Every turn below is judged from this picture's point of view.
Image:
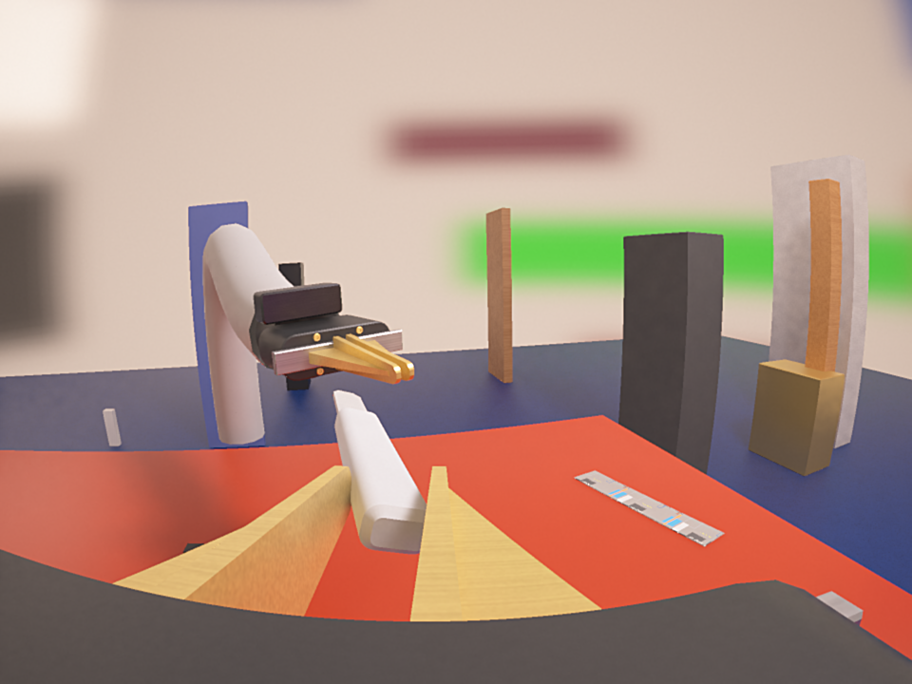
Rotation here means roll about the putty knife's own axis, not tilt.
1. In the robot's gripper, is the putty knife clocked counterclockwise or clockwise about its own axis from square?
clockwise
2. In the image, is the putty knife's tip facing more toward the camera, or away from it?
away
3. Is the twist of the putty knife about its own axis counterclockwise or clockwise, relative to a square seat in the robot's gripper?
clockwise
